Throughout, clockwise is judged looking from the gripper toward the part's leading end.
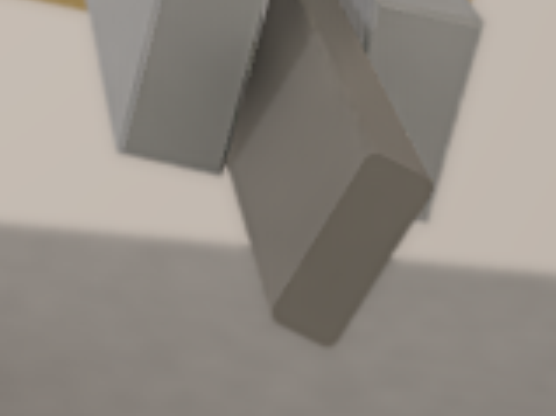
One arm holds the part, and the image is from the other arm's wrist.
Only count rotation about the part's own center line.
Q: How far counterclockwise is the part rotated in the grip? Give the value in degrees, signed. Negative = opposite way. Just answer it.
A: 15

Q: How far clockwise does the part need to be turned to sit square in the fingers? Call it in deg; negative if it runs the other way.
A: 15
